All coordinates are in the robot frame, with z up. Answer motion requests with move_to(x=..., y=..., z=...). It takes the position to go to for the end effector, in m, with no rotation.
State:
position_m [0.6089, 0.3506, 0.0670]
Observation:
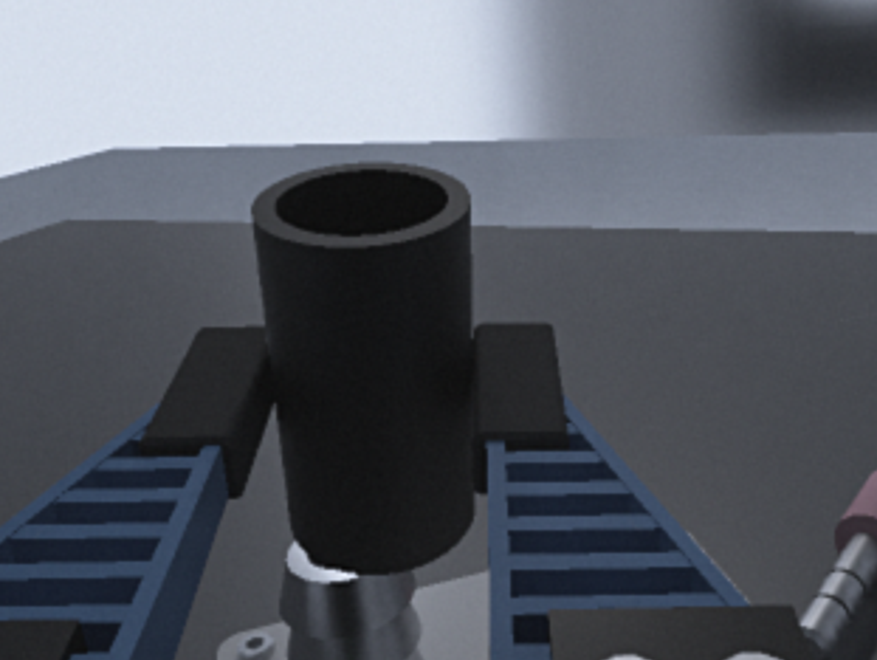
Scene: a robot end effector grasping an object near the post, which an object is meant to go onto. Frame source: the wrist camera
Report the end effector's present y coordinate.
0.3506 m
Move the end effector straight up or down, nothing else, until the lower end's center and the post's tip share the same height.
move_to(x=0.6089, y=0.3506, z=0.0610)
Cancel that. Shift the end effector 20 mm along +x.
move_to(x=0.6289, y=0.3506, z=0.0670)
